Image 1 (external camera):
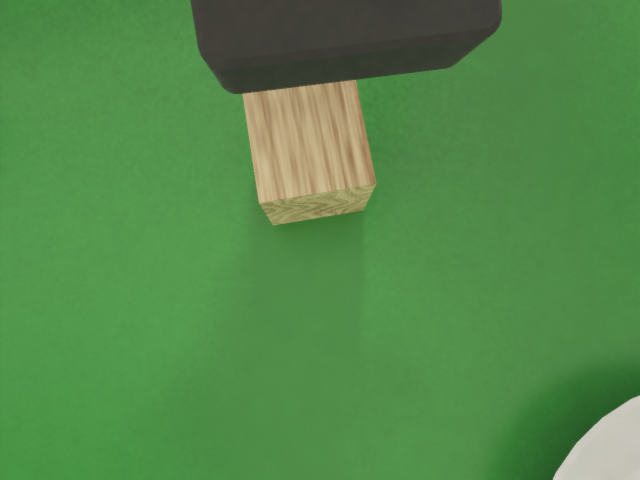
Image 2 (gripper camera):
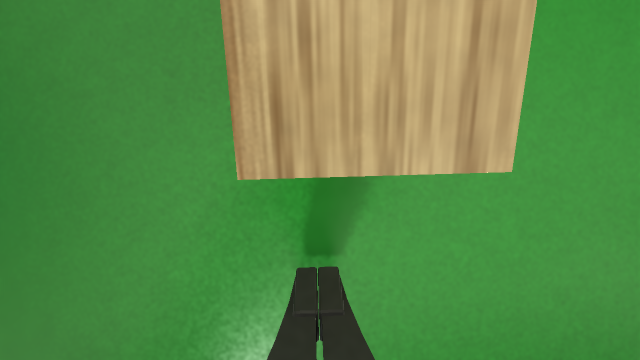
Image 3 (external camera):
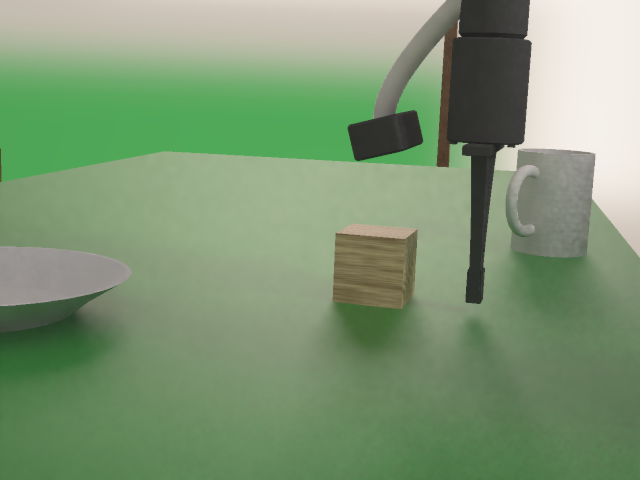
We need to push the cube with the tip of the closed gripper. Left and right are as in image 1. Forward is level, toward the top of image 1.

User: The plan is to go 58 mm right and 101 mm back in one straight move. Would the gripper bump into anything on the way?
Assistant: Yes.
